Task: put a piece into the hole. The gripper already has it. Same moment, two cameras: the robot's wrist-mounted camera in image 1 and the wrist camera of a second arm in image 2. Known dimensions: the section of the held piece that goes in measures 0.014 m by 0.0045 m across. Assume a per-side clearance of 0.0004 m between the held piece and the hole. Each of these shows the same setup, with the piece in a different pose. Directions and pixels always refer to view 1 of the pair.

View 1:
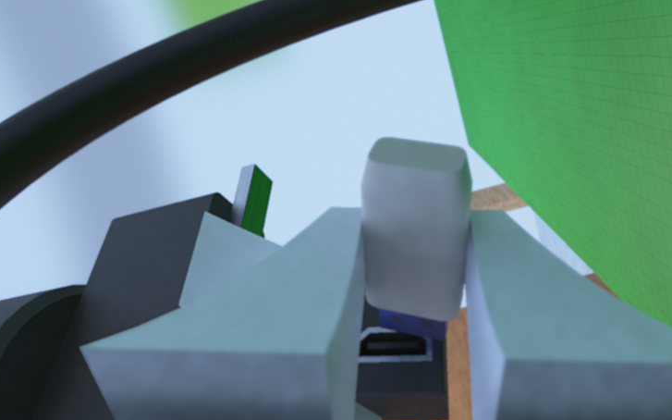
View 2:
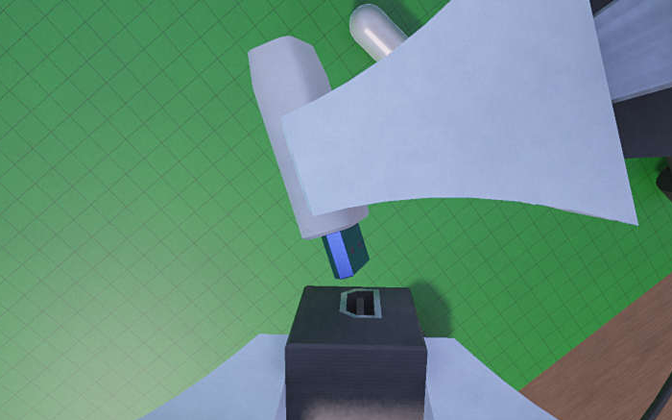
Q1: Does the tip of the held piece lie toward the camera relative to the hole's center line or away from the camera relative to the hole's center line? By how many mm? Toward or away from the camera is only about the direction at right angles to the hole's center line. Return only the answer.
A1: 0.2 mm away
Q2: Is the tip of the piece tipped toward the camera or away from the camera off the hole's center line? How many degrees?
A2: 16° toward
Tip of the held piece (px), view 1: [414, 326]

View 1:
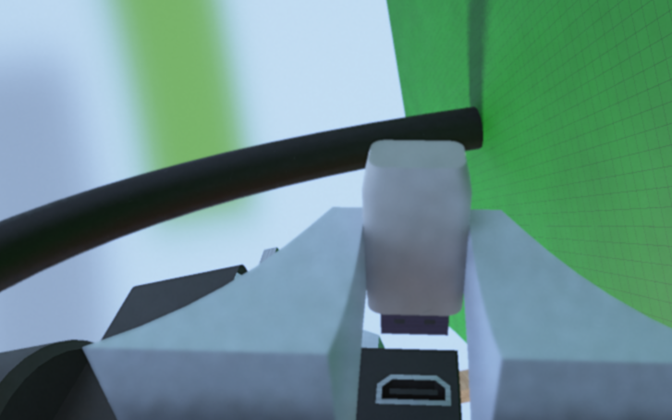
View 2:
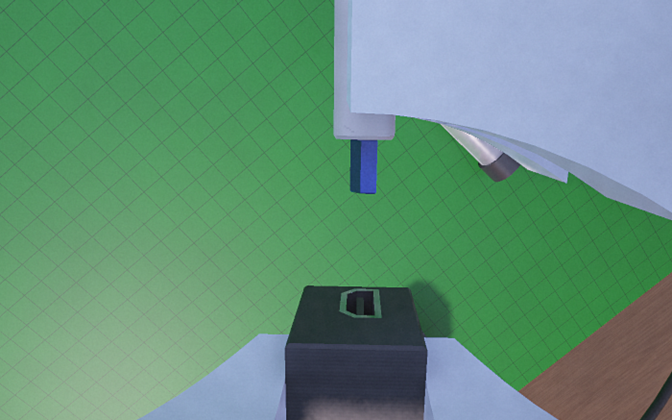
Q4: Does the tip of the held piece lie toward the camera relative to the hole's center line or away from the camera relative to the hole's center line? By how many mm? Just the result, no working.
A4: 0.0 mm
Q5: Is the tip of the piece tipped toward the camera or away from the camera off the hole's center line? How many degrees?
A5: 0°
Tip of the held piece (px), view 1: [414, 326]

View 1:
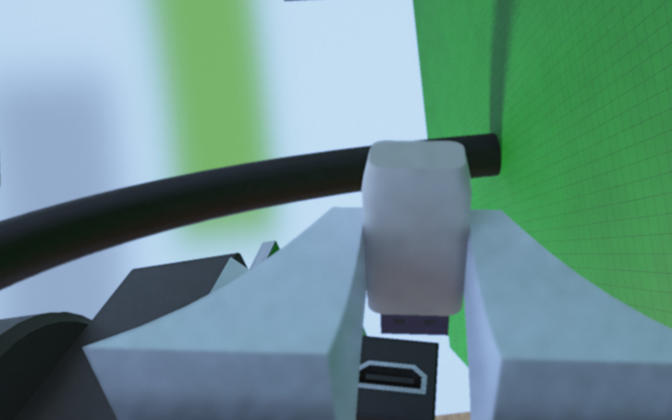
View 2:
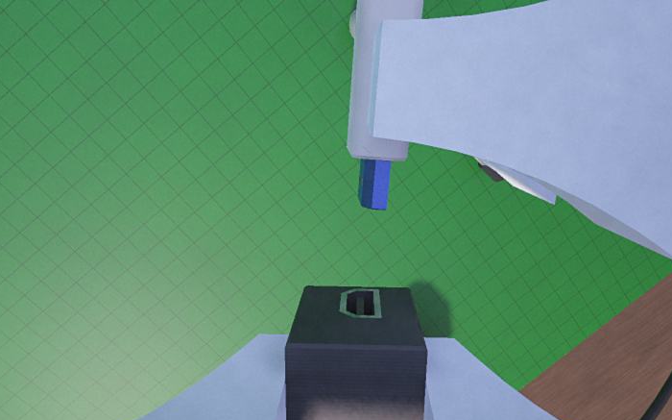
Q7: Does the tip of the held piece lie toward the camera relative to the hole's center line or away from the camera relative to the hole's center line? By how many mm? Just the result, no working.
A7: 2.0 mm toward
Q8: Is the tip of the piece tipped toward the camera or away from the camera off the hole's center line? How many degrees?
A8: 3° away
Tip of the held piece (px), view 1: [414, 326]

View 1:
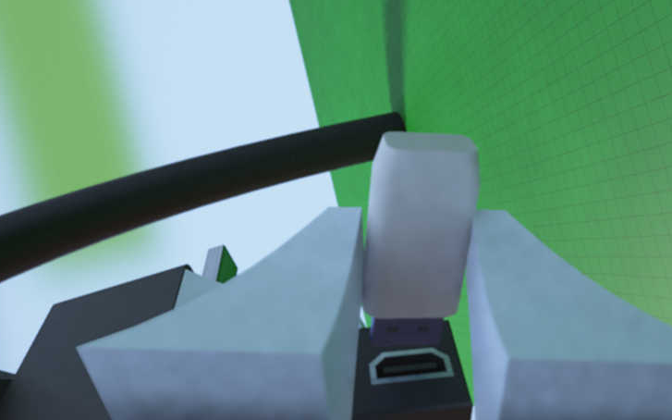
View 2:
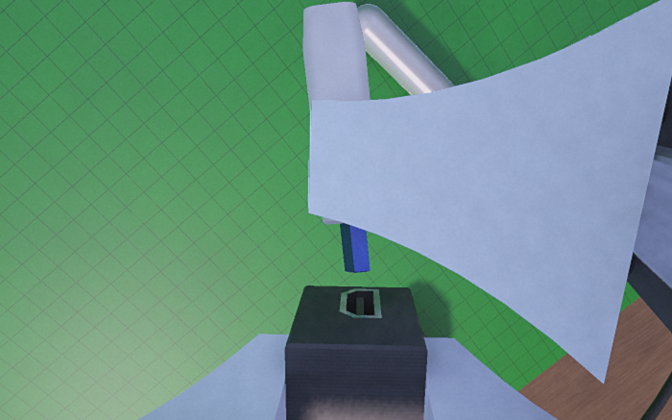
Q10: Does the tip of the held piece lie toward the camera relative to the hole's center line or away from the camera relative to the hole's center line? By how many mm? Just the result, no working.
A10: 0.4 mm away
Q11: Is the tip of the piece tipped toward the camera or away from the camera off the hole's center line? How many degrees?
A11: 8° toward
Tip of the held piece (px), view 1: [403, 338]
